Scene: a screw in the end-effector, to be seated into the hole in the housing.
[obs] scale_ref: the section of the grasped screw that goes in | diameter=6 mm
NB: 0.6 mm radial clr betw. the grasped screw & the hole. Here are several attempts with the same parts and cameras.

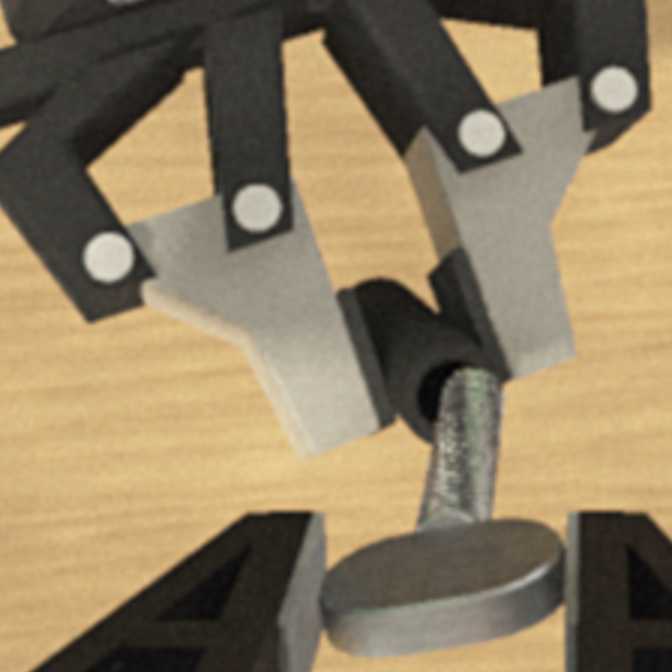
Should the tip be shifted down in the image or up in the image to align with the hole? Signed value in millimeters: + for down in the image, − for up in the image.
+2

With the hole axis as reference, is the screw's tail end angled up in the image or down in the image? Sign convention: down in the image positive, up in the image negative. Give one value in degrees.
+7

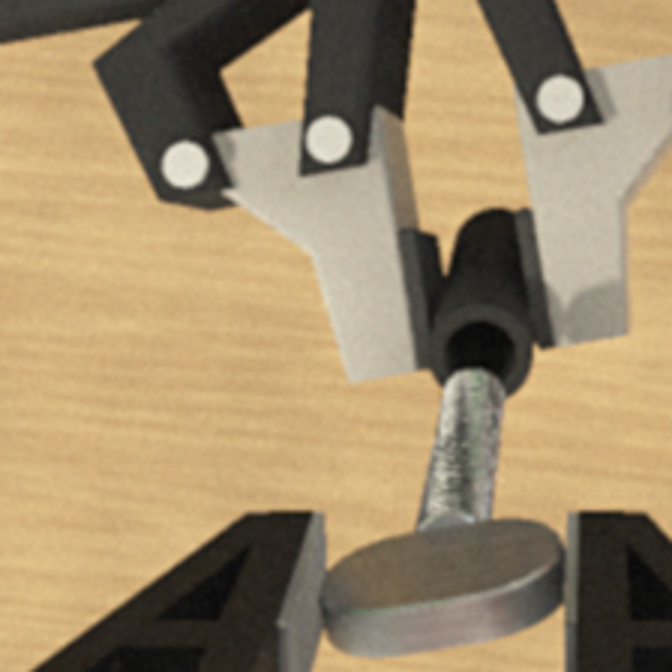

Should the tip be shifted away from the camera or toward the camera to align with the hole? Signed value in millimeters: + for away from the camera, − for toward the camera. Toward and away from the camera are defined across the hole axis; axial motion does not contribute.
0

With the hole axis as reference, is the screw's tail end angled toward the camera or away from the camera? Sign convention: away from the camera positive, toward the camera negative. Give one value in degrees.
0

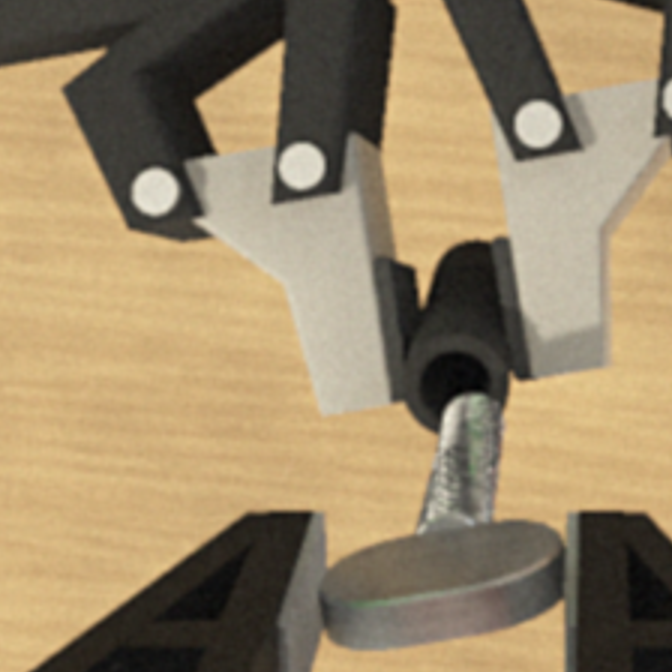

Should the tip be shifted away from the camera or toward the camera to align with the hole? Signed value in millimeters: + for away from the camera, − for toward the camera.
-1

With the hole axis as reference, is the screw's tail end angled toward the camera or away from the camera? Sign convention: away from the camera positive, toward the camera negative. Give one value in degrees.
-2

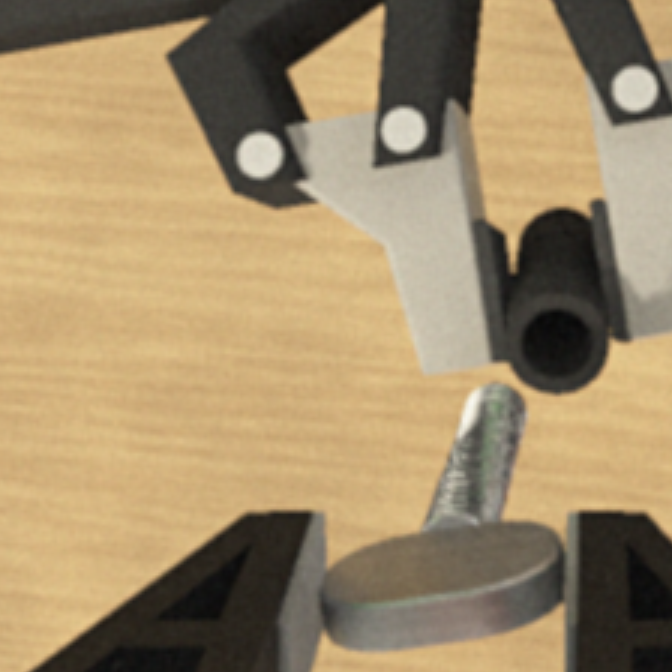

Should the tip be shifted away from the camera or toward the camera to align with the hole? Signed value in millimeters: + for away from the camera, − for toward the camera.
-3

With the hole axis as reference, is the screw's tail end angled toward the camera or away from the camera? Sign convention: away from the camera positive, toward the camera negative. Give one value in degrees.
0

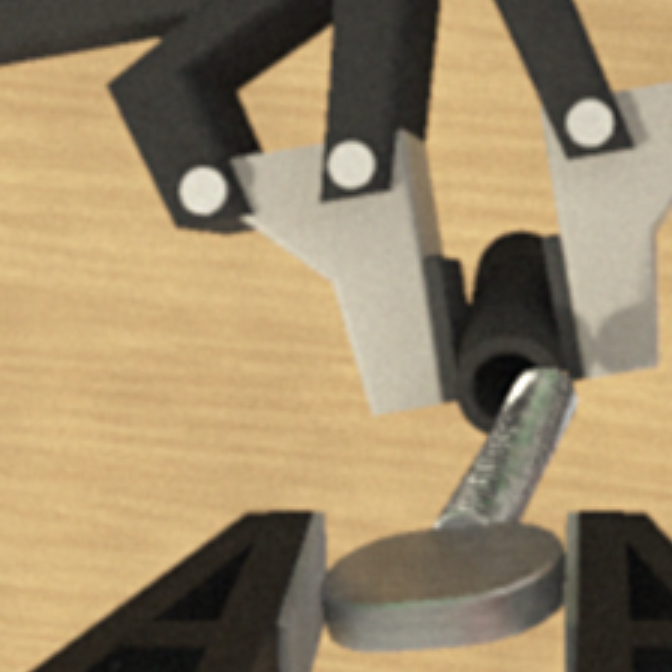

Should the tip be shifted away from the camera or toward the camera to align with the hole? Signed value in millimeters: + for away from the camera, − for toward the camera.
+2

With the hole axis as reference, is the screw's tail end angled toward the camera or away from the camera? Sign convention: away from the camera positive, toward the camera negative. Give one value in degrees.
+1
